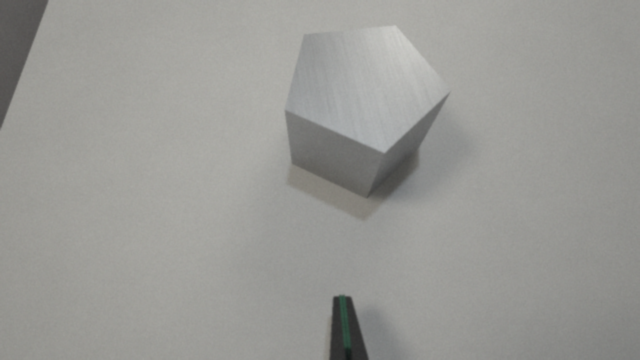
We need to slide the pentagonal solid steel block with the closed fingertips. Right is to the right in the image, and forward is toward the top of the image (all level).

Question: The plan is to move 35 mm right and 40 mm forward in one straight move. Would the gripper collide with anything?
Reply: No.
